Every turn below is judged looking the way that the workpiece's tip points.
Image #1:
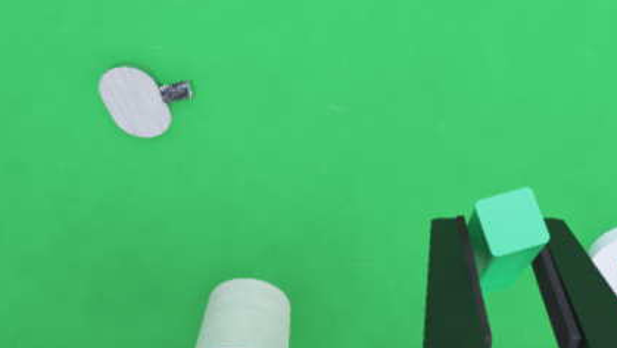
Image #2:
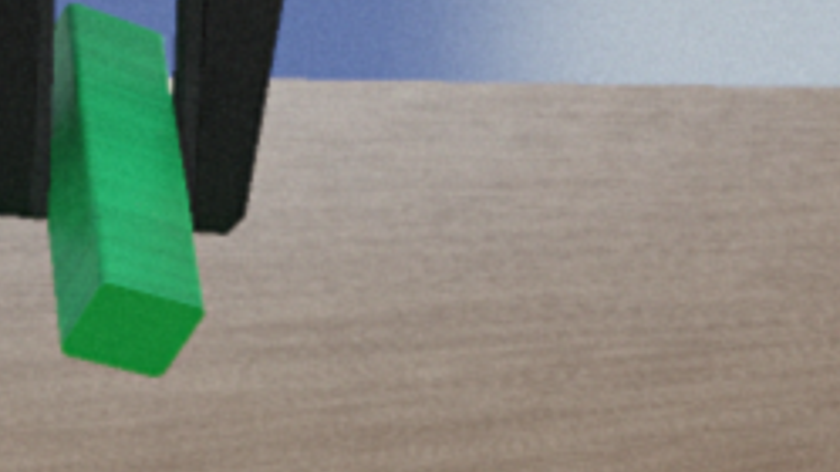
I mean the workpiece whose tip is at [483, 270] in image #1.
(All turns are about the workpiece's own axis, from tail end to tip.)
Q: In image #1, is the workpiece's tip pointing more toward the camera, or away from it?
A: away
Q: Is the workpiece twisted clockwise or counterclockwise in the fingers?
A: counterclockwise
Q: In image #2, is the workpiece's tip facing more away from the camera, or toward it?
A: toward
